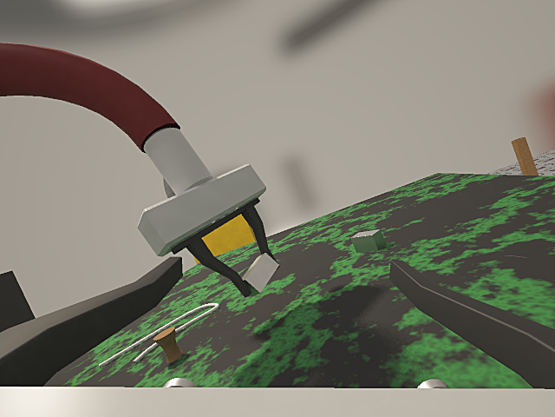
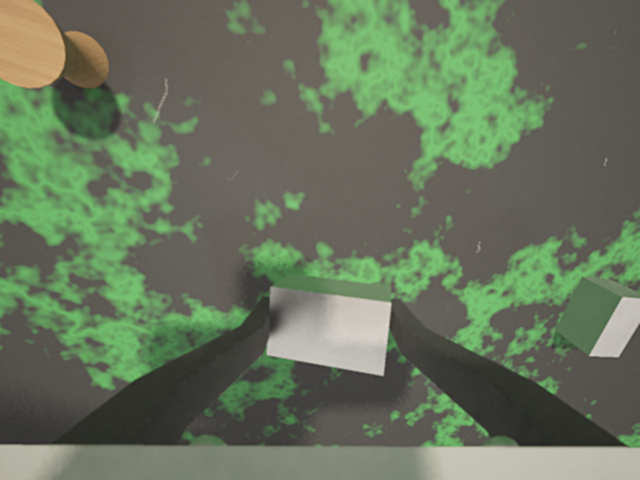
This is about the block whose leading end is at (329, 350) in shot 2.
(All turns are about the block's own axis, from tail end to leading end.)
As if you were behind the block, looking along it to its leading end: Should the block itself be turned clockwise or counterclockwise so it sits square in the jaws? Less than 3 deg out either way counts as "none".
counterclockwise
